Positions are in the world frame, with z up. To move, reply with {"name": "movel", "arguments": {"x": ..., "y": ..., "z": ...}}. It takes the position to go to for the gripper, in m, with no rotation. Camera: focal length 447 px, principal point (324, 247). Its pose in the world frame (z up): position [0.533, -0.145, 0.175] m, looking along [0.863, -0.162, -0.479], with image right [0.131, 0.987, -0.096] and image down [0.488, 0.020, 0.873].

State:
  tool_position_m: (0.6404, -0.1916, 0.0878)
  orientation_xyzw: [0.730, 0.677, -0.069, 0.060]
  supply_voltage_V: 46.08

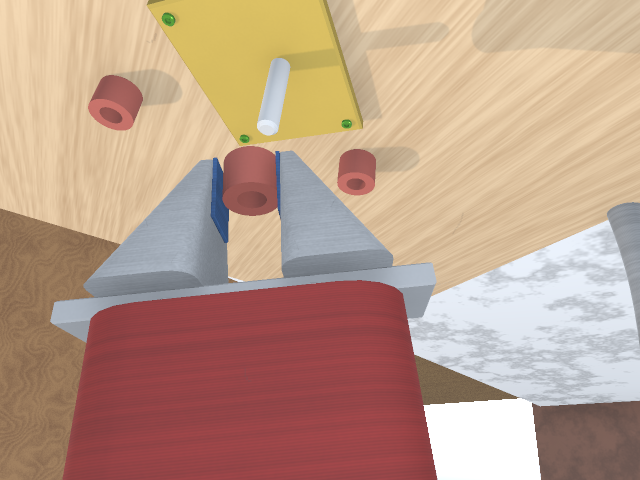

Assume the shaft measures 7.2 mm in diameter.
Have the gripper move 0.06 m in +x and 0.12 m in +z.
{"name": "movel", "arguments": {"x": 0.7004, "y": -0.1916, "z": 0.2078}}

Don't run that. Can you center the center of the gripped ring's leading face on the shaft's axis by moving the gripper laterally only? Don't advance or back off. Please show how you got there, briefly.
Now at (0.6404, -0.1916, 0.0878)
Move by (-0.0017, 0.0034, 0.0000)
x: 0.6404 - 0.0017 = 0.6387
y: -0.1916 + 0.0034 = -0.1882
z: 0.0878 + 0.0000 = 0.0878
Final answer: {"name": "movel", "arguments": {"x": 0.6387, "y": -0.1882, "z": 0.0878}}
